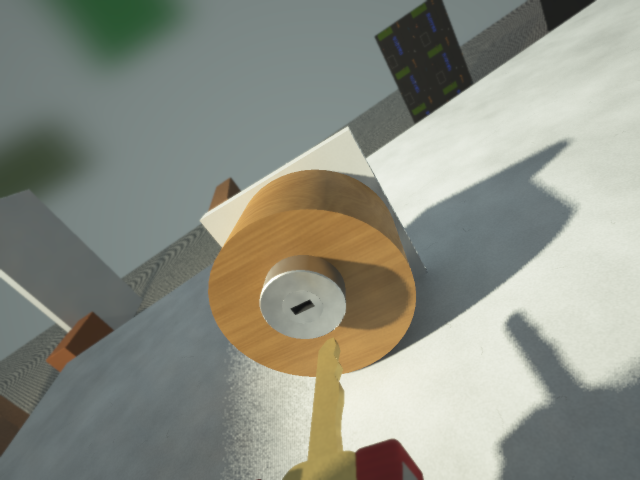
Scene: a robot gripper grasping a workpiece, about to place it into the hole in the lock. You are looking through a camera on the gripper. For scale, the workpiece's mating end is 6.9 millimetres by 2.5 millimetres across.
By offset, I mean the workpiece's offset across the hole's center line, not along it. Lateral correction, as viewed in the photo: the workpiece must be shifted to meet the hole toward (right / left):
Left

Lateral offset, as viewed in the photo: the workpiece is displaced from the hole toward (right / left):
Right

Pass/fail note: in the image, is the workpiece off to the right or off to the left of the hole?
Off to the right

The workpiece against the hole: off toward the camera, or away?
toward the camera

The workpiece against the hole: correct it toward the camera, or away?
away

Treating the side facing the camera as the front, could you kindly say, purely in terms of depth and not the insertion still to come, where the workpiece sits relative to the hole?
In front of it

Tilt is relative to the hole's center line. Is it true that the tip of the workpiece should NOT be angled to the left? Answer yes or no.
no

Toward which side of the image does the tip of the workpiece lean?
Right
